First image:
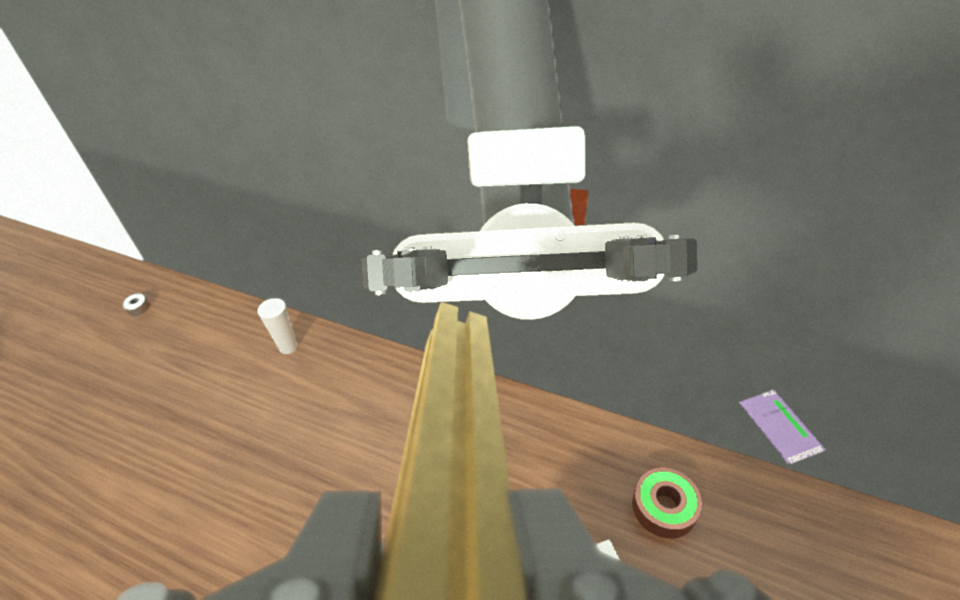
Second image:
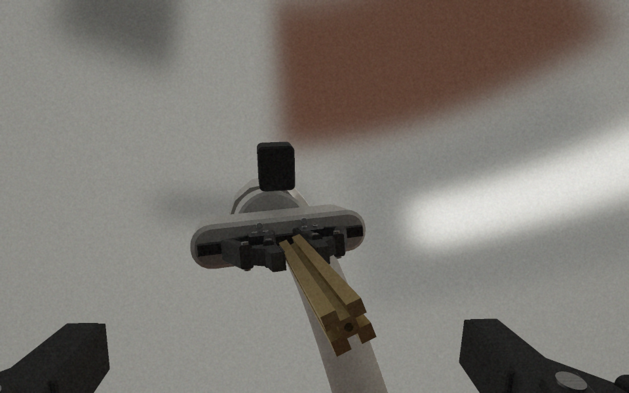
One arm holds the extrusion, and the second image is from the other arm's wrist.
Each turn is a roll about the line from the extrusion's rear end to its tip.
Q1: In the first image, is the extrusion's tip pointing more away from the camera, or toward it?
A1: Away
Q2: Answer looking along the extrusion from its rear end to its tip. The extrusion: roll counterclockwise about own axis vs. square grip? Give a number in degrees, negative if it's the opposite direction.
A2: -18
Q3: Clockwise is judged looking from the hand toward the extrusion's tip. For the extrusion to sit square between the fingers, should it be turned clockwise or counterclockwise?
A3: Counterclockwise
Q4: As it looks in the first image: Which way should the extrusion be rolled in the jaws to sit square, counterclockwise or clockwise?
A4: Counterclockwise
